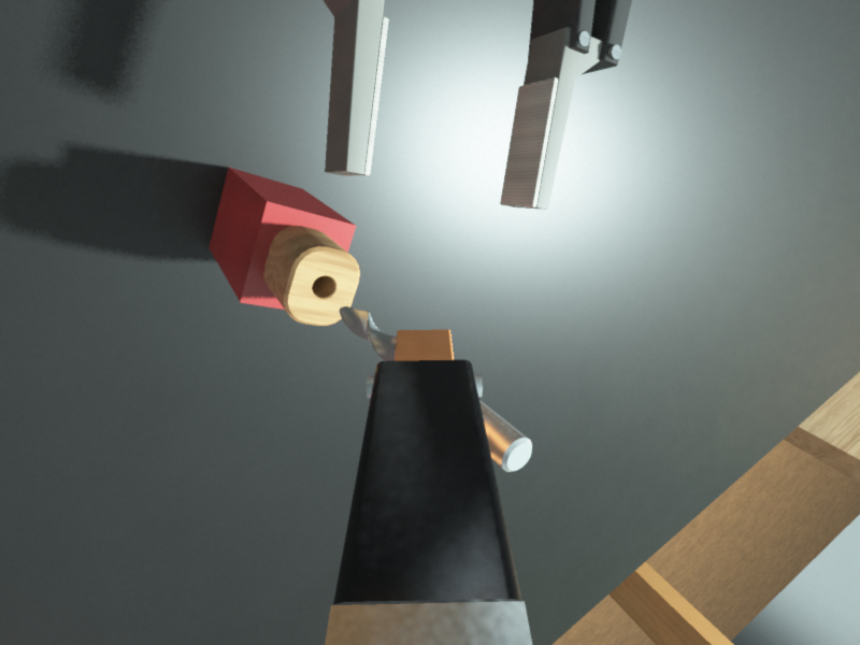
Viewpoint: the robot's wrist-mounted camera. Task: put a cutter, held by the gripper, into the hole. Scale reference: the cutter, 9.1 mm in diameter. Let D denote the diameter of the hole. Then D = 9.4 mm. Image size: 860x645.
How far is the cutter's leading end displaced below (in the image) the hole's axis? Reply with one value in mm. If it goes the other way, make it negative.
+0.6
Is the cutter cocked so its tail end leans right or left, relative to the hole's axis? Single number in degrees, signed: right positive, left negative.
+3.5
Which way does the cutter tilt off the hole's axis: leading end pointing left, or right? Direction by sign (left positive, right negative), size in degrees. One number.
+3.5
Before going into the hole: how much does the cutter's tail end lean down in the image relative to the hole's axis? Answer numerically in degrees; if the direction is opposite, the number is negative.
-0.7
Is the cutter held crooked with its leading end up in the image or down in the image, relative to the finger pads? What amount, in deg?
0.7° down
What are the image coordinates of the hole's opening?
(324, 287)
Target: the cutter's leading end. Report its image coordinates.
(349, 312)
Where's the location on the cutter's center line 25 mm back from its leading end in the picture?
(382, 340)
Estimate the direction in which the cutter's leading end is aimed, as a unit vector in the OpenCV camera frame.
[-0.54, -0.37, 0.76]
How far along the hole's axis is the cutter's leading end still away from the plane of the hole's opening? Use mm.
24.4 mm
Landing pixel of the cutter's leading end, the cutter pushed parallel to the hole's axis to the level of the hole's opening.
(326, 288)
